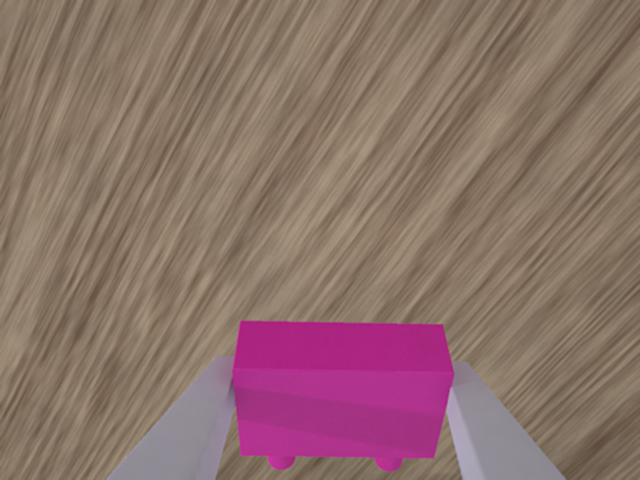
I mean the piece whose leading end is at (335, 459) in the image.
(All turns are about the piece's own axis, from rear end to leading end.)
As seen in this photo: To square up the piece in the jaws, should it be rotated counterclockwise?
No
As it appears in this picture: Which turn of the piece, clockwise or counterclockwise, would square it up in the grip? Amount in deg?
2° clockwise
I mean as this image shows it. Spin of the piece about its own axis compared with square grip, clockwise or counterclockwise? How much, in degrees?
2° counterclockwise
